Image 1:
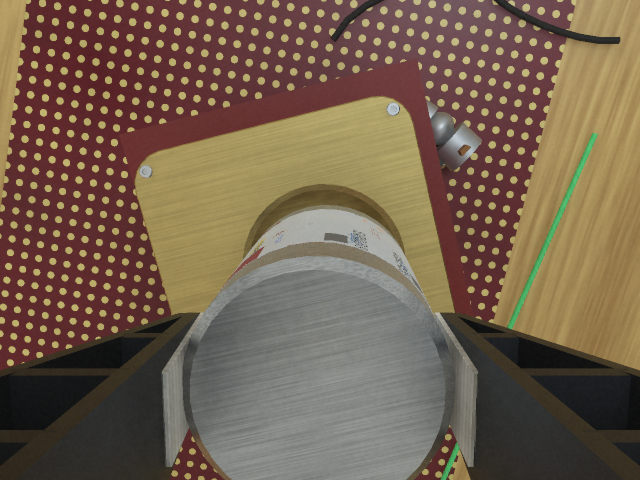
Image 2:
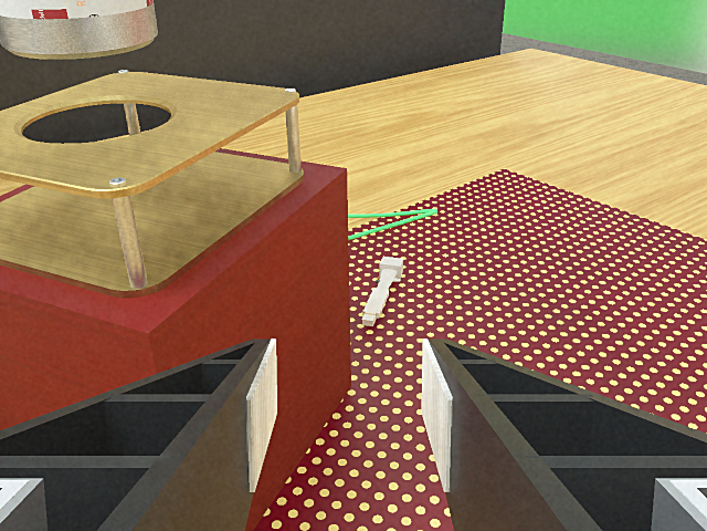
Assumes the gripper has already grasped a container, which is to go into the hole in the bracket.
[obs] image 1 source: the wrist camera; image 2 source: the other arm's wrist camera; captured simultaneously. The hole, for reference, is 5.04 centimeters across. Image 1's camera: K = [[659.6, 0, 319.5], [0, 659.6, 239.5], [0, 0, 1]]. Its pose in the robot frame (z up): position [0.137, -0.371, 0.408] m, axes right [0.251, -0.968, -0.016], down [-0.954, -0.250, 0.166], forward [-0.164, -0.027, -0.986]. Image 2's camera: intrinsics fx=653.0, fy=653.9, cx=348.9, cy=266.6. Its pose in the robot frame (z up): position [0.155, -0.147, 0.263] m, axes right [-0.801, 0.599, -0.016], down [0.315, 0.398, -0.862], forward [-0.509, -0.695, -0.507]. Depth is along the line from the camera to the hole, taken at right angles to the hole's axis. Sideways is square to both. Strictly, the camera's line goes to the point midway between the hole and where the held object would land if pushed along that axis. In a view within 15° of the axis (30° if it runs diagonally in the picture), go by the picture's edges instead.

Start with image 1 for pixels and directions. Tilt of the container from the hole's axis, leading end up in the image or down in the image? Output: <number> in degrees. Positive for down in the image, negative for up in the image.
0

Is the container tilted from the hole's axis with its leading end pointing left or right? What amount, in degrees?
right, 1°

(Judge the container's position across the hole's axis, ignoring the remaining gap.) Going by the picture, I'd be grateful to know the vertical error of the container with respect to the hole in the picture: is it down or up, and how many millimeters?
Down, 1.2 mm
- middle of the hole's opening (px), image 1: x=324, y=265
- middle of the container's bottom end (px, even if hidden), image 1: x=327, y=286
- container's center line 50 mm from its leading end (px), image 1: x=322, y=340
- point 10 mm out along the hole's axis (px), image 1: x=323, y=272
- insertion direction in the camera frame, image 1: [0.02, -0.17, 0.99]
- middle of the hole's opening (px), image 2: x=97, y=116
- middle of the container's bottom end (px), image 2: x=83, y=43
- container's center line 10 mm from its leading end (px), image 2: x=76, y=11
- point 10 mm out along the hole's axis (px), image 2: x=91, y=88
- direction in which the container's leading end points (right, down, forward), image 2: [0.00, 0.86, 0.52]
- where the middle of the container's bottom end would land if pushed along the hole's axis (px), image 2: x=98, y=115
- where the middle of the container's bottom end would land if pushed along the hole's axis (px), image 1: x=327, y=269
